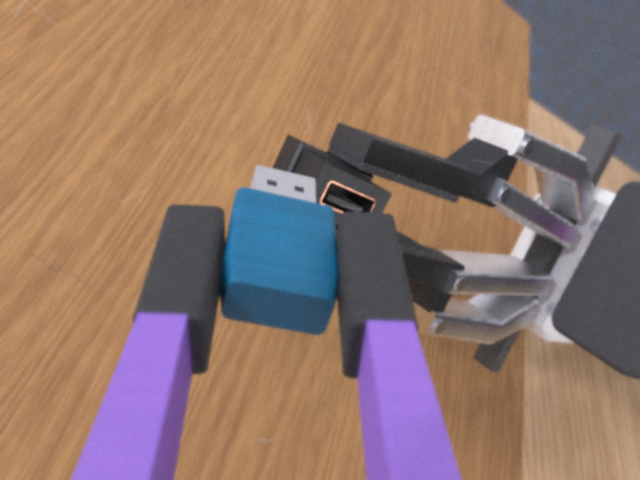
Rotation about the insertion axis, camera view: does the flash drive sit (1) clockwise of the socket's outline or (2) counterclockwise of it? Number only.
2

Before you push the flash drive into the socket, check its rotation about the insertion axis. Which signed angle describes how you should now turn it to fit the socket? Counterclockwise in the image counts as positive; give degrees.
-14.7°

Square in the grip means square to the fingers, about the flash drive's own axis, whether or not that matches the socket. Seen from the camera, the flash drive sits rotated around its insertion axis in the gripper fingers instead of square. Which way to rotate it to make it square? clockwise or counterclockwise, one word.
counterclockwise

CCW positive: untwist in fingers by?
+11.9°

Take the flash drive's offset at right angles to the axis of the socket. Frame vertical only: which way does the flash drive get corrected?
Toward the bottom

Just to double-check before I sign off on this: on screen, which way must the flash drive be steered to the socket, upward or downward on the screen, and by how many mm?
Downward, 9 mm

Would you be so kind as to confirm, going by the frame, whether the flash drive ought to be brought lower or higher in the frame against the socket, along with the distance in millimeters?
Lower, 9 mm

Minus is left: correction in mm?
18 mm

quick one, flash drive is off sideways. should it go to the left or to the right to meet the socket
to the right

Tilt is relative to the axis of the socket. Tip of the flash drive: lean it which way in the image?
Left

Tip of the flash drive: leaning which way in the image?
Right

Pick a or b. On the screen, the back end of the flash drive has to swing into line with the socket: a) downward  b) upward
b
